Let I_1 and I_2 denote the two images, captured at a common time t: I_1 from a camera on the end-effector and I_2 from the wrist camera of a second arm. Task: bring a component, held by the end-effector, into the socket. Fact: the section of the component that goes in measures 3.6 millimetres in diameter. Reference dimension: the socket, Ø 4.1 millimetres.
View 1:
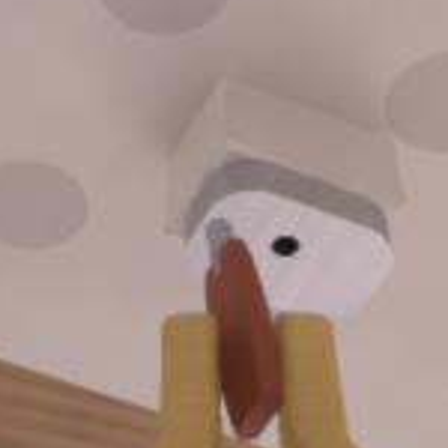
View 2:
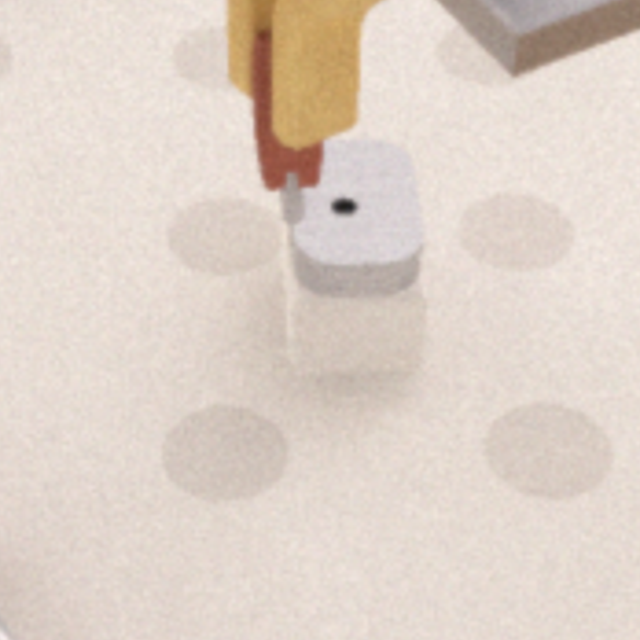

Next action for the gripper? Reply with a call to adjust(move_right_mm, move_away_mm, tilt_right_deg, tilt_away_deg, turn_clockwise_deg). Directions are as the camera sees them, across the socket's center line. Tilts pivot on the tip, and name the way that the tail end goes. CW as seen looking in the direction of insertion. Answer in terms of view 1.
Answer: adjust(9.3, 16.5, -7, -1, 0)
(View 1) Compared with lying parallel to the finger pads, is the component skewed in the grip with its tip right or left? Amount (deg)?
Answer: left, 7.3°
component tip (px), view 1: (217, 227)
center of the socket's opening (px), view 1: (285, 246)
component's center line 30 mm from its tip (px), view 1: (259, 414)
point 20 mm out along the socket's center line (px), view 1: (296, 352)
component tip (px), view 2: (293, 217)
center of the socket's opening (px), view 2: (344, 206)
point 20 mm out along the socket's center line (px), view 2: (350, 105)
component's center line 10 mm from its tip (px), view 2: (290, 160)
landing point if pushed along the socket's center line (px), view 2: (291, 278)
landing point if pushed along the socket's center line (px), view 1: (215, 166)
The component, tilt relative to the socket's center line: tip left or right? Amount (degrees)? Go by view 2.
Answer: right, 3.5°
